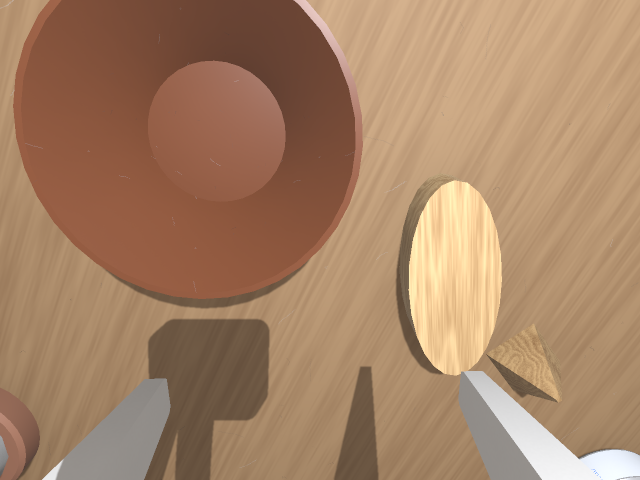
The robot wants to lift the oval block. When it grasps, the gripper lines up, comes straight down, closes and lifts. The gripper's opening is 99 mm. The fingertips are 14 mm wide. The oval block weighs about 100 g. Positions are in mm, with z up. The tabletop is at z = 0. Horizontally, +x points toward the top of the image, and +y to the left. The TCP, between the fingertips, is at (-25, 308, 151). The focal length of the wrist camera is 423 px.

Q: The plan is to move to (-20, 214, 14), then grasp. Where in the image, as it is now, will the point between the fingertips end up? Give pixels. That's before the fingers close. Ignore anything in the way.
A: (457, 245)

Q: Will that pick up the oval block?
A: Yes

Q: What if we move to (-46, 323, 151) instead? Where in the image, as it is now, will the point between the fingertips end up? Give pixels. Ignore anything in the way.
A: (274, 440)

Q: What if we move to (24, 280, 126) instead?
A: (392, 228)

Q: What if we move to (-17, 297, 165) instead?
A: (352, 393)

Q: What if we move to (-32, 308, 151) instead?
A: (315, 405)

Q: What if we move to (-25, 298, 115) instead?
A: (337, 334)

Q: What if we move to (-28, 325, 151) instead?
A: (265, 396)

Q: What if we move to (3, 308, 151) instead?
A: (314, 312)
